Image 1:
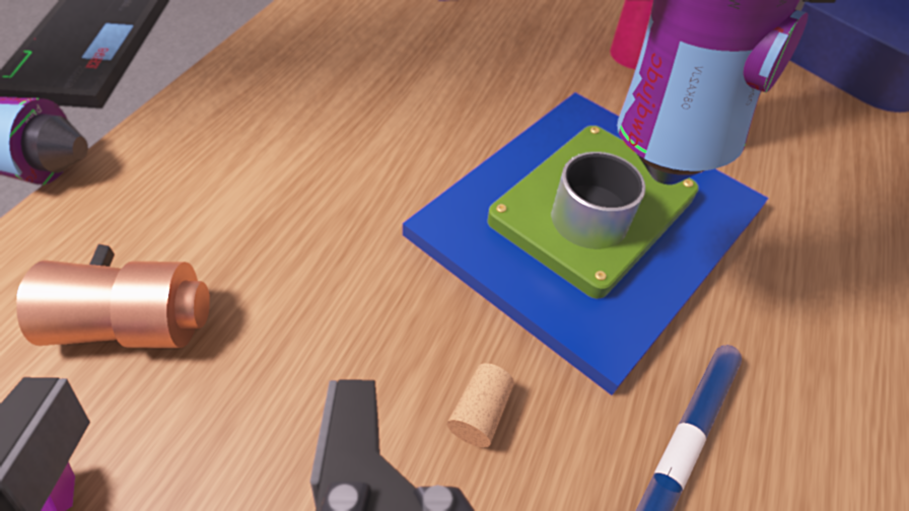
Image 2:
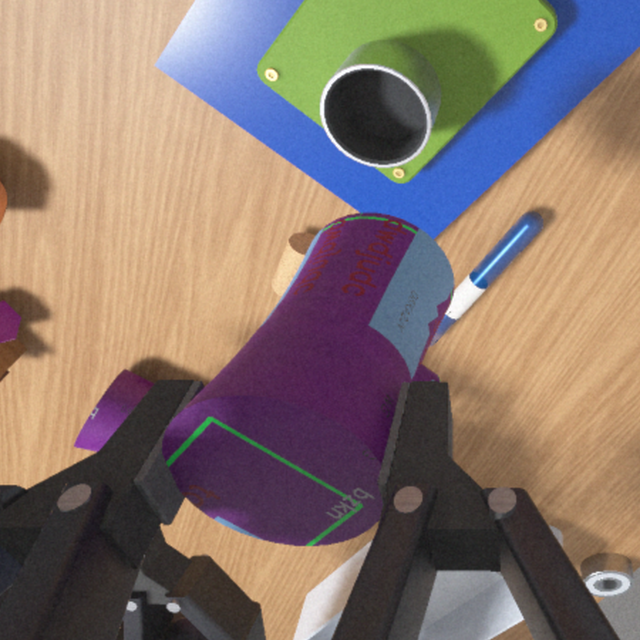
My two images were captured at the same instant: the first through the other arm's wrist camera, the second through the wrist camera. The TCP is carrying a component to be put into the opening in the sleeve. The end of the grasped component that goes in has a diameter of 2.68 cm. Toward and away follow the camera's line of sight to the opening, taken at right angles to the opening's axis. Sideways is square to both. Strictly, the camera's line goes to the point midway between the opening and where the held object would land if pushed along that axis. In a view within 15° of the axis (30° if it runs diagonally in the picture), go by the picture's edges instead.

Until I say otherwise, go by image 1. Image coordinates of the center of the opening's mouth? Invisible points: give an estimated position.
(603, 179)

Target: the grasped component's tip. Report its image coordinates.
(666, 174)

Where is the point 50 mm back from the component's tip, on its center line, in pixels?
(708, 44)

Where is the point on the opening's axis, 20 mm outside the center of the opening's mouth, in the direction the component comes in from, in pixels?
(616, 143)

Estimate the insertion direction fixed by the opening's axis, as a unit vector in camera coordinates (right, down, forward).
[-0.05, 0.62, 0.78]

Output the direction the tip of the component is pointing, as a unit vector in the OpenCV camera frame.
[0.03, 0.68, 0.74]

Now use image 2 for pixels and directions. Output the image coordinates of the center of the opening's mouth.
(375, 118)

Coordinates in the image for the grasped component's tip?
(399, 244)

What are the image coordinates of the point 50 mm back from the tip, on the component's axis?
(342, 352)

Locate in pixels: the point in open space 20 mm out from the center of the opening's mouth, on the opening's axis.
(361, 146)

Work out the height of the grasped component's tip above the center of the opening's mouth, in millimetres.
30.0 mm

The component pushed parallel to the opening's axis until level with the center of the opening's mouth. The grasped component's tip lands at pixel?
(415, 194)

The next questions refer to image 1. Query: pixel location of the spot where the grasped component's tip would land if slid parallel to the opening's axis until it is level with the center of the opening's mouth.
(640, 229)

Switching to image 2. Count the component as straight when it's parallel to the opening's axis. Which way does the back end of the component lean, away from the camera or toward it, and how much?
Toward the camera, 2 degrees.

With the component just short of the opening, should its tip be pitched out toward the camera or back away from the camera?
Out toward the camera

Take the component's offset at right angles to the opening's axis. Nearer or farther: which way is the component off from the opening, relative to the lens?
Farther

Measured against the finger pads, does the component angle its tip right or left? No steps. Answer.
Right

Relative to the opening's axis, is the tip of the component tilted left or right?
Right

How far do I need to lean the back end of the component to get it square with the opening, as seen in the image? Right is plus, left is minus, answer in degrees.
6°

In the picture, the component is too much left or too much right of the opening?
Too much right

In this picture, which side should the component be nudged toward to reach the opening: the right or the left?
It should be nudged toward the left.

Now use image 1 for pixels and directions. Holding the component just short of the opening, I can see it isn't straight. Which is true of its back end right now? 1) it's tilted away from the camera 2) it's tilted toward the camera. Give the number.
1

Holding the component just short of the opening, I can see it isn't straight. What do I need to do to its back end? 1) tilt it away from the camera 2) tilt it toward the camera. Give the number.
2

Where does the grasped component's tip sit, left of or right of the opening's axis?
Right
